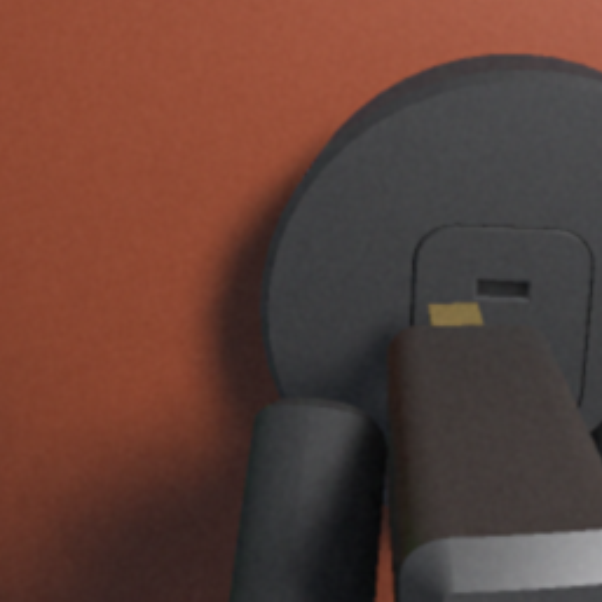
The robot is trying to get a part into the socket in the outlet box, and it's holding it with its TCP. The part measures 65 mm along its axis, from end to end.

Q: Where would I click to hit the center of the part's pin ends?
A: (451, 351)

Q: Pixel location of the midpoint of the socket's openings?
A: (499, 331)

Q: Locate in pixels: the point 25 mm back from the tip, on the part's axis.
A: (470, 441)

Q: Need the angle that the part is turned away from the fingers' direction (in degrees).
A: 43

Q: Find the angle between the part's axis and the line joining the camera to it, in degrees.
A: 24

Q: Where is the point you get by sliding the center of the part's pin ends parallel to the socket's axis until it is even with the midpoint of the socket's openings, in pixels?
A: (451, 325)

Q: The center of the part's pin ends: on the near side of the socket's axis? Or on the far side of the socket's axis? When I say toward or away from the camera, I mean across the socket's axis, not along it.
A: near side

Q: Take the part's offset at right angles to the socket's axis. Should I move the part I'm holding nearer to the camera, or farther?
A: I should move it farther.

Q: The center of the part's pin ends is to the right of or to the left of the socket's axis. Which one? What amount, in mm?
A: 7 mm left

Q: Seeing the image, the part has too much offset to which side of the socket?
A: The left

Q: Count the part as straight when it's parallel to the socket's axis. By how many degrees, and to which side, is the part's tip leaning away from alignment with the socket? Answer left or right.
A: 5 degrees, left

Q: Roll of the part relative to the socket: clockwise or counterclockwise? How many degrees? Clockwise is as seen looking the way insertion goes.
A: 2° counterclockwise

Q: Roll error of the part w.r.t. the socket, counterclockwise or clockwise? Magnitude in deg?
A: 2° counterclockwise

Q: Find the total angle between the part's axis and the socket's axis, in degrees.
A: 5
